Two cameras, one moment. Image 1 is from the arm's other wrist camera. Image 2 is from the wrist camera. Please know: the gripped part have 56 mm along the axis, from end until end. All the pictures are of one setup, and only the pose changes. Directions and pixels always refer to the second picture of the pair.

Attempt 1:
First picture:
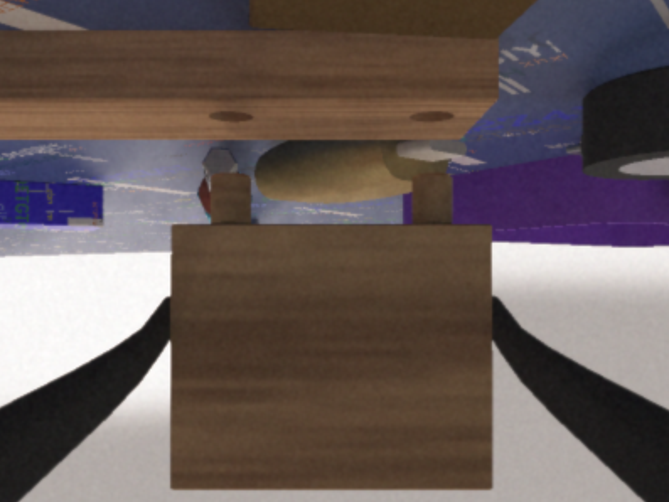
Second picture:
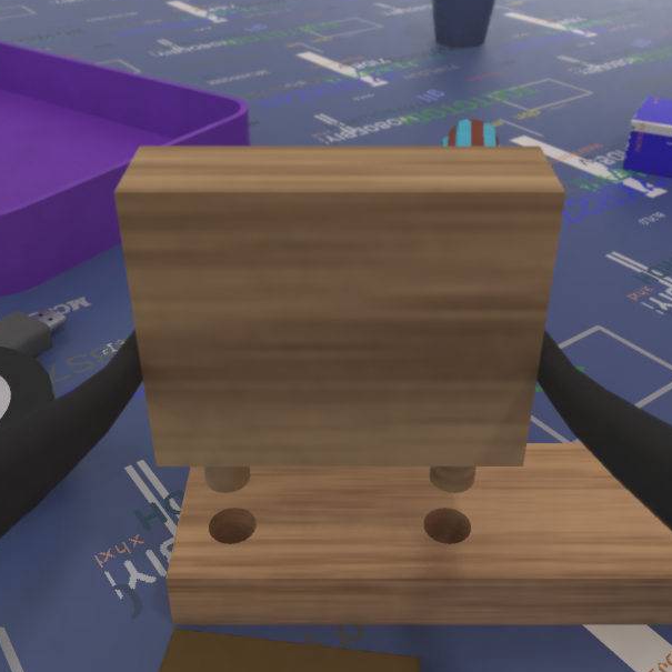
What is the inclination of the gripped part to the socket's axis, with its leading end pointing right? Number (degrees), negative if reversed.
0
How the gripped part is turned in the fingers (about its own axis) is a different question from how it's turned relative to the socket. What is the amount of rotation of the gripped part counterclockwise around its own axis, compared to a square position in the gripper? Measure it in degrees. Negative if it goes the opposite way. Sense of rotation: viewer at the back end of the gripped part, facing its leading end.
0
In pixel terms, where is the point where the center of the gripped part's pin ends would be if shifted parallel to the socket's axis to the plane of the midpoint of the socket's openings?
[339, 525]
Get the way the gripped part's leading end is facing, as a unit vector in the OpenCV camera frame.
[0.00, 0.85, 0.52]

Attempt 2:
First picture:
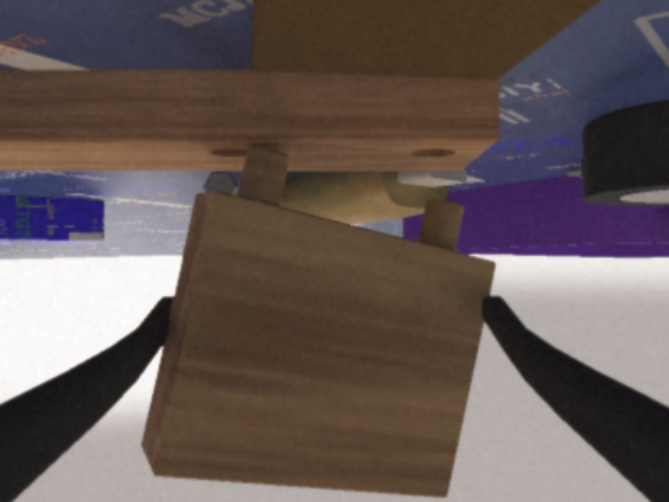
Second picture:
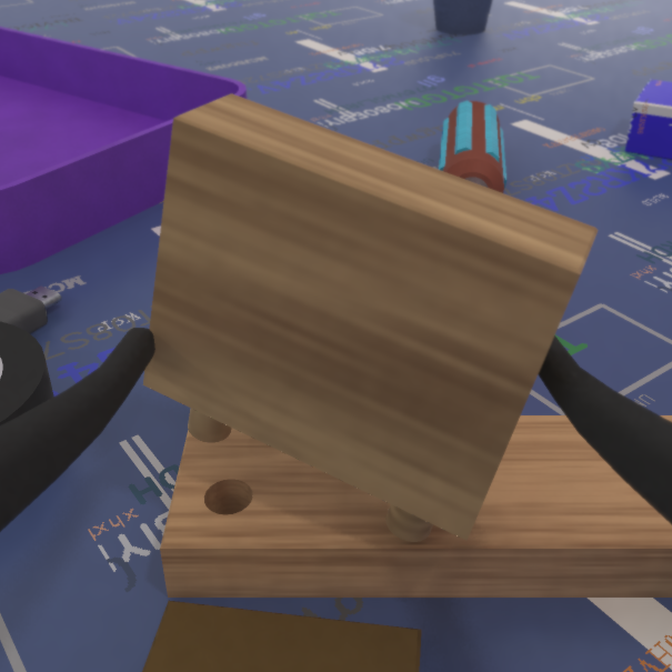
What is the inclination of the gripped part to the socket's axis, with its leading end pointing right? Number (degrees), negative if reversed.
-12
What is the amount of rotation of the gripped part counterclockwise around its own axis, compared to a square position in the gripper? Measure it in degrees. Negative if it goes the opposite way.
-24
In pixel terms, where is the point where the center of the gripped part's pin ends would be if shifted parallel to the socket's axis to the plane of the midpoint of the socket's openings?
[305, 496]
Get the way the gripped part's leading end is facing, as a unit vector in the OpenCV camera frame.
[-0.21, 0.83, 0.51]

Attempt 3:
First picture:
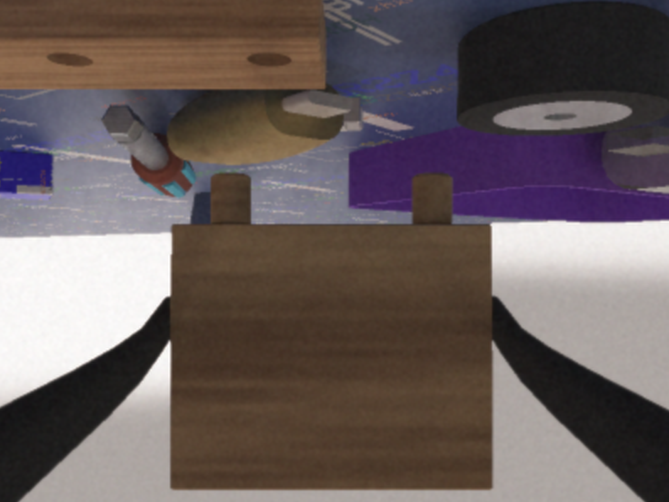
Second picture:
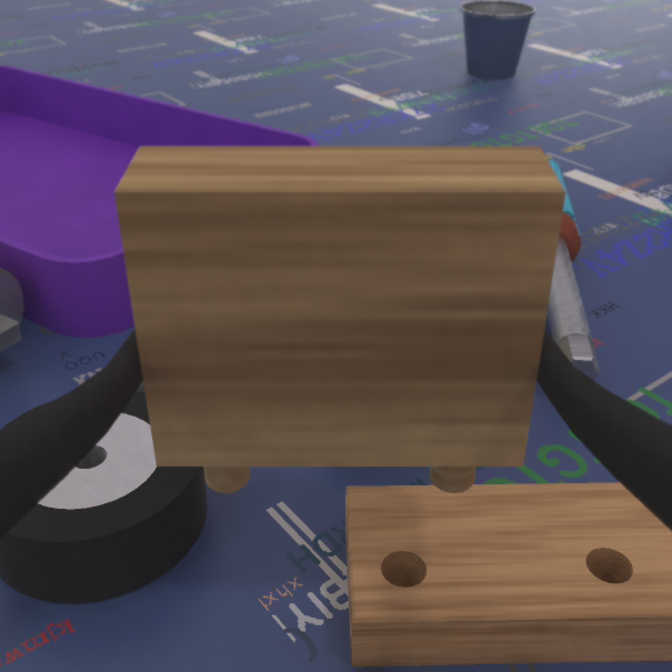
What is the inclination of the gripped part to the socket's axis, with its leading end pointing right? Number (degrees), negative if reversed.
0
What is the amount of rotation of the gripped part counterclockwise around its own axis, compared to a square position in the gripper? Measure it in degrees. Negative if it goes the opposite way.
0
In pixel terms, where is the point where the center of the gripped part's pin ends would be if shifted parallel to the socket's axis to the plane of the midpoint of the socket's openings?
[338, 567]
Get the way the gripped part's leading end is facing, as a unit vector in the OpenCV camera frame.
[0.00, 0.85, 0.52]

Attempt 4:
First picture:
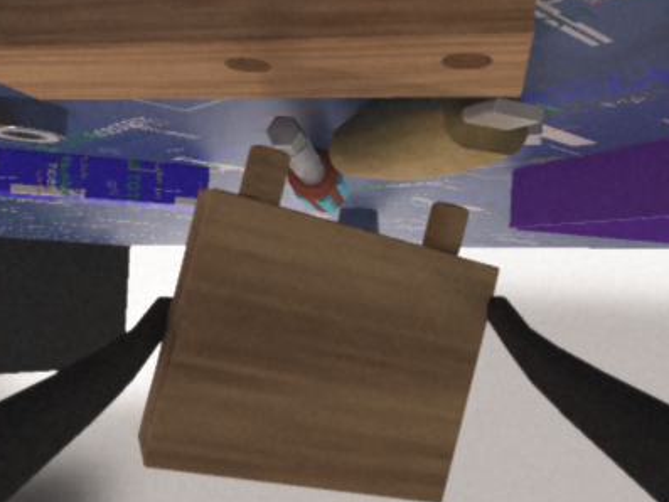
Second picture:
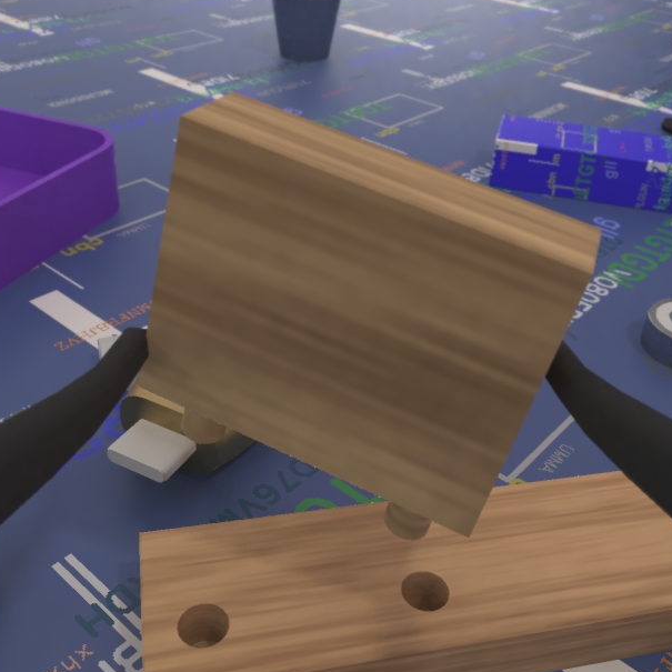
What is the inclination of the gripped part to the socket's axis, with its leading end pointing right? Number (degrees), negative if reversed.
-11
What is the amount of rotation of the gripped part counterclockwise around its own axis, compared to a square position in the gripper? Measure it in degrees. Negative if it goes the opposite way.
-20
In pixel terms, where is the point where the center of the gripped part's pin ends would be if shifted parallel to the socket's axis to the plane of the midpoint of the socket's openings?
[298, 550]
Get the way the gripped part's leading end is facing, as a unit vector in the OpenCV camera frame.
[-0.24, 0.83, 0.50]
